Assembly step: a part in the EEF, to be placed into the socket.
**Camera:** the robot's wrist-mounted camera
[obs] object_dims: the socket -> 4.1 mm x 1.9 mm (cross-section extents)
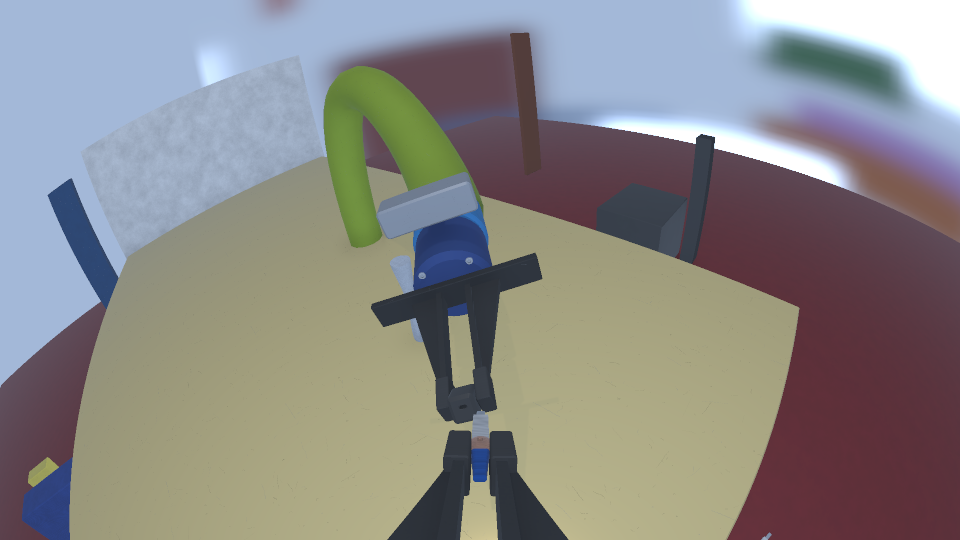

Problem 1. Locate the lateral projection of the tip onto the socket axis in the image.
(459, 416)
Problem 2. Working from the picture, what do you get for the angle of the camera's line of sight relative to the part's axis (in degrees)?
20°
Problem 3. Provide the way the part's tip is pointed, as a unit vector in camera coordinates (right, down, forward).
[0.01, 0.05, 1.00]
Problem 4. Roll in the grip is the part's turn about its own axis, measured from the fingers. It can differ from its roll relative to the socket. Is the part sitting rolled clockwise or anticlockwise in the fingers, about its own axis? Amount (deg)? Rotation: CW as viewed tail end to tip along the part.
Hard to tell from this view: probably between 27° clockwise and 7° anticlockwise. I'd look again from closer, or from another side.
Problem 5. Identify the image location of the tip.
(480, 412)
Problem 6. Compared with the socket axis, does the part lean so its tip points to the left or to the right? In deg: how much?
Left, 3°
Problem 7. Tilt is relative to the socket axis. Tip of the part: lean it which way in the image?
Right
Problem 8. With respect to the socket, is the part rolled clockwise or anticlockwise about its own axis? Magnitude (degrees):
Hard to tell from this view: probably between 24° clockwise and 9° anticlockwise. A closer look or another angle would help.
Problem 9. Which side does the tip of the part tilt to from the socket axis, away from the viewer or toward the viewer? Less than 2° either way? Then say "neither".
Away
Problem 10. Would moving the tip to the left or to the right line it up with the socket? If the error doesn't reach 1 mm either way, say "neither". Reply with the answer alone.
Left
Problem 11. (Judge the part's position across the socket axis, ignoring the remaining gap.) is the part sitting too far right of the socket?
yes
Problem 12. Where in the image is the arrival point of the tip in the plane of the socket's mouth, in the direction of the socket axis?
(482, 403)
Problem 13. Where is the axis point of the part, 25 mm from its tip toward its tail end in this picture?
(480, 433)
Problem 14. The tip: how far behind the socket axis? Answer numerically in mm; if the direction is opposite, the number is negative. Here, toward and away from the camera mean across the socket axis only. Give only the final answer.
-4.7
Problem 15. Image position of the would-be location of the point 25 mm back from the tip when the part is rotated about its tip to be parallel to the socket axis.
(475, 436)
